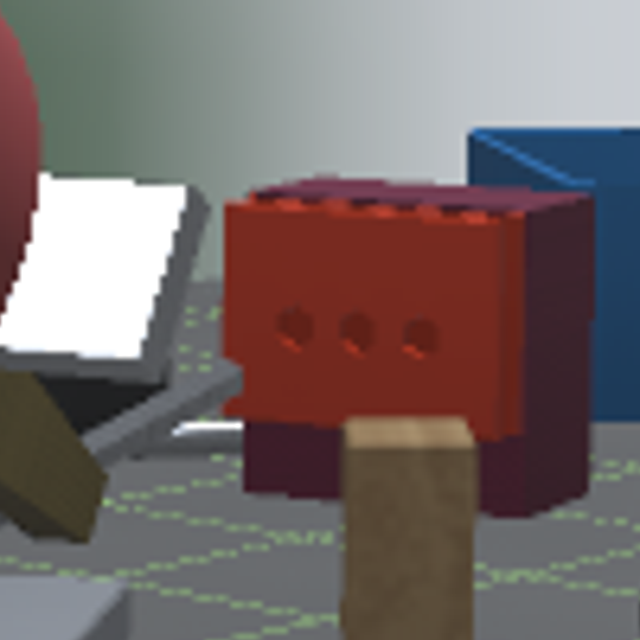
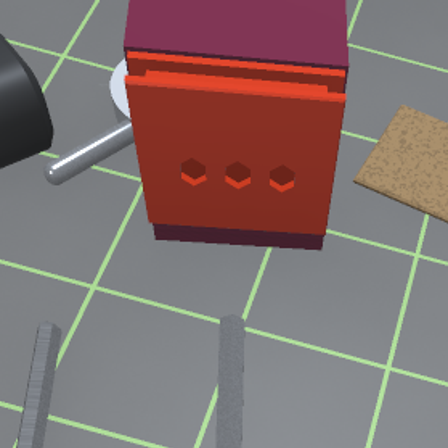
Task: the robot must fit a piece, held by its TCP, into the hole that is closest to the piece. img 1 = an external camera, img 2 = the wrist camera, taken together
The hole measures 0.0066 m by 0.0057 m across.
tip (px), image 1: (227, 378)
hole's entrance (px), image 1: (357, 332)
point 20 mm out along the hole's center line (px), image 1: (295, 349)
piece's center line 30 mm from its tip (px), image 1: (121, 437)
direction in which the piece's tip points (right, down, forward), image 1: [0.36, -0.19, 0.91]
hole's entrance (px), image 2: (237, 175)
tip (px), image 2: (232, 321)
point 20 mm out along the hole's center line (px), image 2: (235, 242)
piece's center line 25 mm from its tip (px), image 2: (229, 433)
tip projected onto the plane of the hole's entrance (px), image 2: (237, 181)
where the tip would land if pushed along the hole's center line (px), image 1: (357, 341)

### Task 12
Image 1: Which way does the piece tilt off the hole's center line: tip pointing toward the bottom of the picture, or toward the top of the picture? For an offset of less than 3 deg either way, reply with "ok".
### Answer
up

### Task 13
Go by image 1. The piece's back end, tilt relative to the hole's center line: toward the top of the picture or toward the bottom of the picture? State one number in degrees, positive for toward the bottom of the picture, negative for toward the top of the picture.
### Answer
7

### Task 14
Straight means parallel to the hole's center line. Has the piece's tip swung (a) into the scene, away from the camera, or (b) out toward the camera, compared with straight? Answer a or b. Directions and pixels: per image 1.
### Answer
b

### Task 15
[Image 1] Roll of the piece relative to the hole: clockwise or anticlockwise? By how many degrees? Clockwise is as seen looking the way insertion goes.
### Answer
0 deg

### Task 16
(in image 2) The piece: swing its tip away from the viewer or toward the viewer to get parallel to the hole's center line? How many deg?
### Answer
away, 7 deg

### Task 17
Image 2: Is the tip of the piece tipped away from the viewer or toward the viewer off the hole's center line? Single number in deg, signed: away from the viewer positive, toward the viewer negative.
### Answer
-7

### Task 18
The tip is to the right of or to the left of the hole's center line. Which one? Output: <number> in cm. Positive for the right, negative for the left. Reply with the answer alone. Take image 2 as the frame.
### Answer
-0.01

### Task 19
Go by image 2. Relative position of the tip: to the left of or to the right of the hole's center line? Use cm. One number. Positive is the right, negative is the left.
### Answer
-0.01
